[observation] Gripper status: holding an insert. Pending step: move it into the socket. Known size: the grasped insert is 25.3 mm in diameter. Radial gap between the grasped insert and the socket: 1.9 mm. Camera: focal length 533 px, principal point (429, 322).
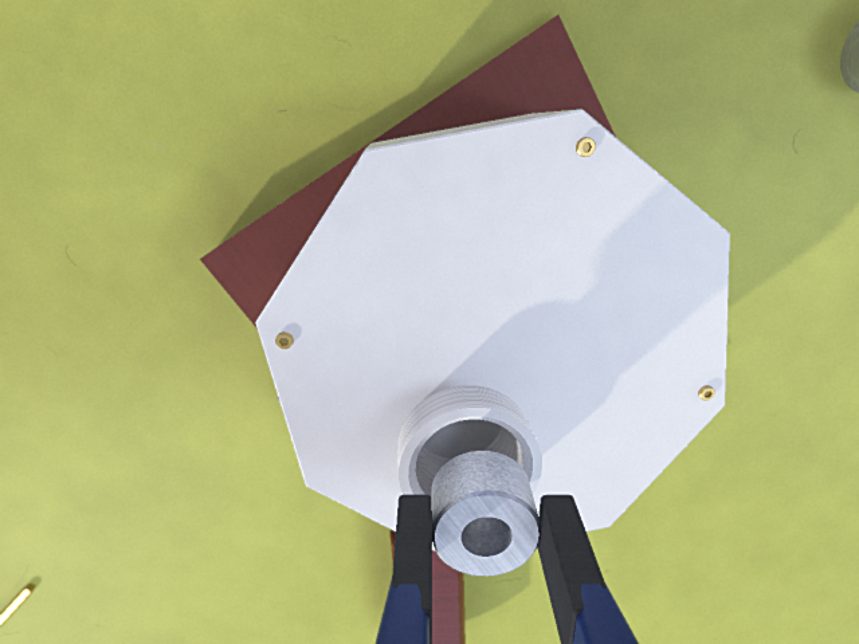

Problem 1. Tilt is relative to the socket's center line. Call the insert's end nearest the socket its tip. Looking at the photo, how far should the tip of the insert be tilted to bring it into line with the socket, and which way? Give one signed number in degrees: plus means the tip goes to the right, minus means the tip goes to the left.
-4.8°
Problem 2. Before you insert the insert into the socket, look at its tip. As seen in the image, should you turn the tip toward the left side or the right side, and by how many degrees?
The left side, 4.8 degrees
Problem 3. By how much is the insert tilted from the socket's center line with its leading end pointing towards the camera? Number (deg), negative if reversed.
0.7
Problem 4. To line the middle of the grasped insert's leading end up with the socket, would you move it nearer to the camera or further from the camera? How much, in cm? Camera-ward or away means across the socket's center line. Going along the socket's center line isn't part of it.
nearer, 0.29 cm
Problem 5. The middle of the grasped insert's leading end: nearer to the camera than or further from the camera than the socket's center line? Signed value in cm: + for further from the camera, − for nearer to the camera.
0.29
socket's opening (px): (471, 471)
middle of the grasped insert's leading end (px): (480, 491)
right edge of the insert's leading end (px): (529, 482)
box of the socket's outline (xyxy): [416, 423, 525, 516]
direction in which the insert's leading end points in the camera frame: [0.00, -0.37, 0.93]
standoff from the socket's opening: 0.52 cm
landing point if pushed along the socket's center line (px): (477, 479)
